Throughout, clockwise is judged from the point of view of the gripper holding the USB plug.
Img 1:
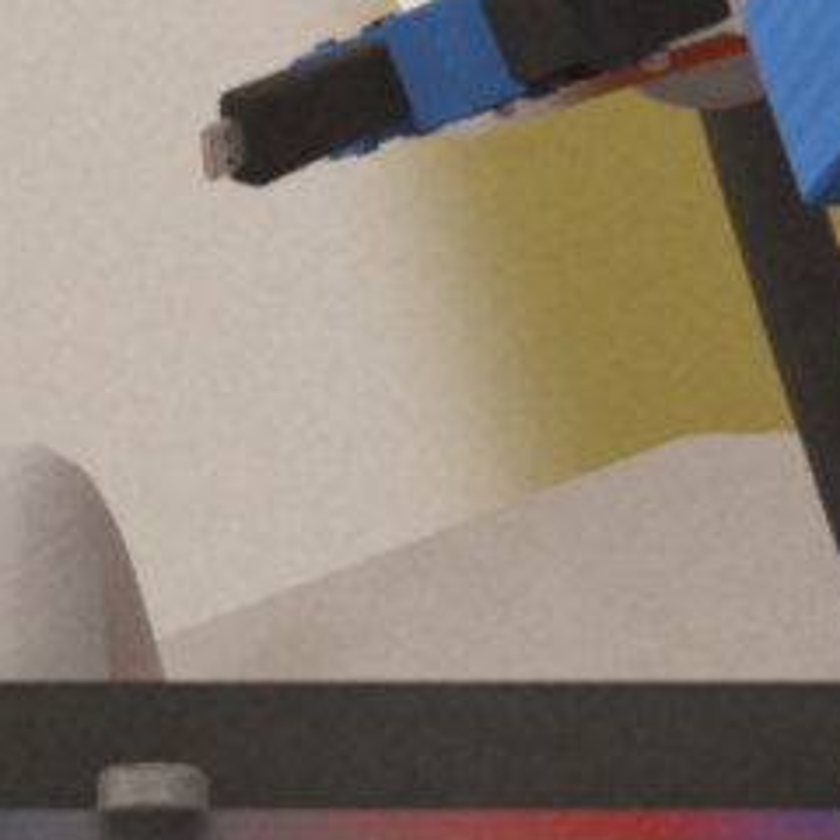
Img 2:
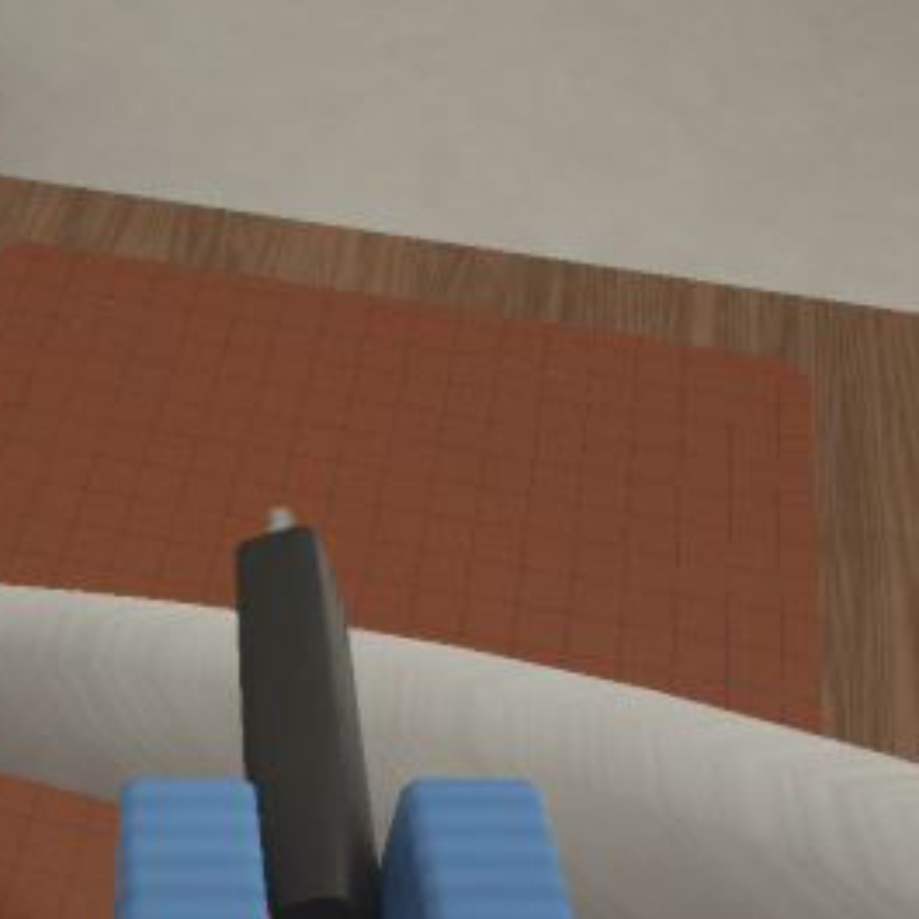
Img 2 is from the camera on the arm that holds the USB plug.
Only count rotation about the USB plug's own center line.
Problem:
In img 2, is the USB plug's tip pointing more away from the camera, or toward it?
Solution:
away
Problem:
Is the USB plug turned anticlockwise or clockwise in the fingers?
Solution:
anticlockwise
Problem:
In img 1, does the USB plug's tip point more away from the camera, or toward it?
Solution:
toward
